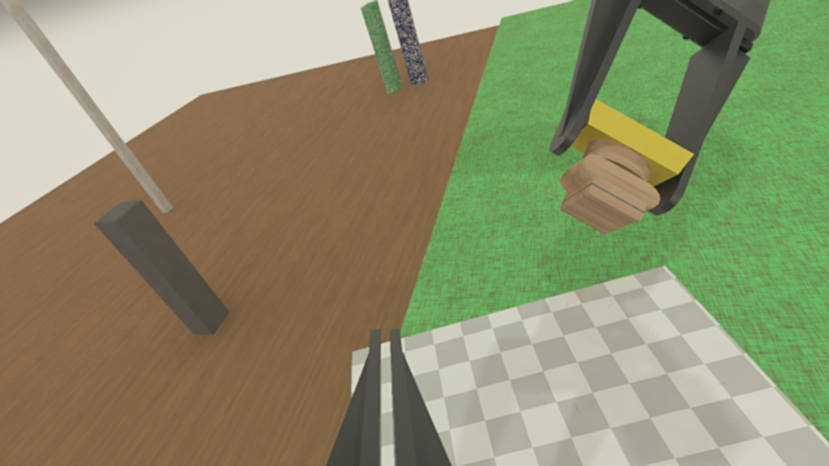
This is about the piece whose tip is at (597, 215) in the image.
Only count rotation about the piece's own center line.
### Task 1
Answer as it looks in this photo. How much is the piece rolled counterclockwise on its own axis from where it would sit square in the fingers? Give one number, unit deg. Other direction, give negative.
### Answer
3
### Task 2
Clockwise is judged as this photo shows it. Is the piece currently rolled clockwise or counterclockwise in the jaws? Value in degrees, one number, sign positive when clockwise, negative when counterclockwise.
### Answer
-3
